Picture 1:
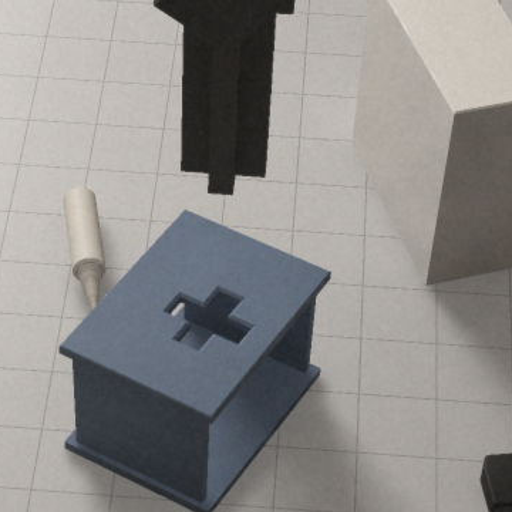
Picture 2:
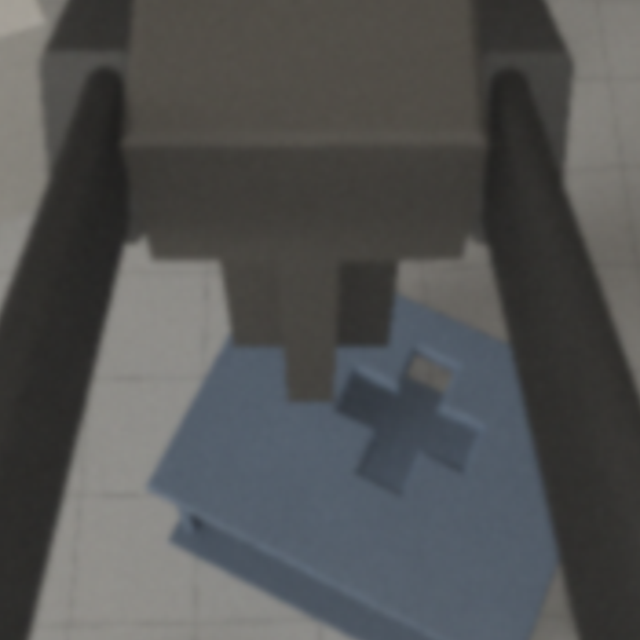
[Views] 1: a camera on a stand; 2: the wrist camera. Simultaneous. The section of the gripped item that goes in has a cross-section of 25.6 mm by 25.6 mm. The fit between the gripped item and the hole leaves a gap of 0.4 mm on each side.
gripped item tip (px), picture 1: (223, 167)
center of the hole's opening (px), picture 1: (209, 318)
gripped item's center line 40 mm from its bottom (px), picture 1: (228, 59)
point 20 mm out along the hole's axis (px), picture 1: (210, 272)
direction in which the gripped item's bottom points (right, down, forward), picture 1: [-0.01, 0.61, 0.79]
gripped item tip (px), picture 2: (311, 326)
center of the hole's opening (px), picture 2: (409, 417)
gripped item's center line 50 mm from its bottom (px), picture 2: (309, 194)
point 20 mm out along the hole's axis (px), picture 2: (415, 384)
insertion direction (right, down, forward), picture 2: [-0.01, 0.55, 0.83]
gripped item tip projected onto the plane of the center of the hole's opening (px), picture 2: (312, 409)
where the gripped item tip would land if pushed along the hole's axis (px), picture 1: (219, 277)
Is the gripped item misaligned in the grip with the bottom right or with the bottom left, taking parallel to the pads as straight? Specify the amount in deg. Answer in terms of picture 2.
right, 0.6°
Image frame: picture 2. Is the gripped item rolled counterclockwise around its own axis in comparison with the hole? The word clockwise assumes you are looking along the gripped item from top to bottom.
yes
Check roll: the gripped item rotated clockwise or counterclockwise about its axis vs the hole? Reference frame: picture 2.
counterclockwise
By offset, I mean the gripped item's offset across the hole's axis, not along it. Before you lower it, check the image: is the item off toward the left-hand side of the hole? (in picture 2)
Yes
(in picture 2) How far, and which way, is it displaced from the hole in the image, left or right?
18.9 mm left
